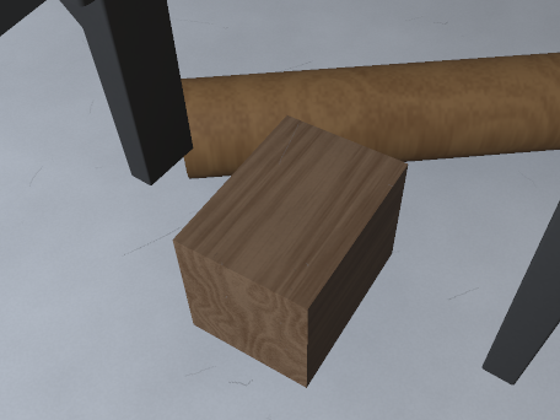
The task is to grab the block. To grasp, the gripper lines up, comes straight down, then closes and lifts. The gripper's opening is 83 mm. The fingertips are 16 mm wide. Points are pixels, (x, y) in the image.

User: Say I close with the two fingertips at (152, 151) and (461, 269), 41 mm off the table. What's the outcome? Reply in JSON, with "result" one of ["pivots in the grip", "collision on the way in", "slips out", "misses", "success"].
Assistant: {"result": "misses"}
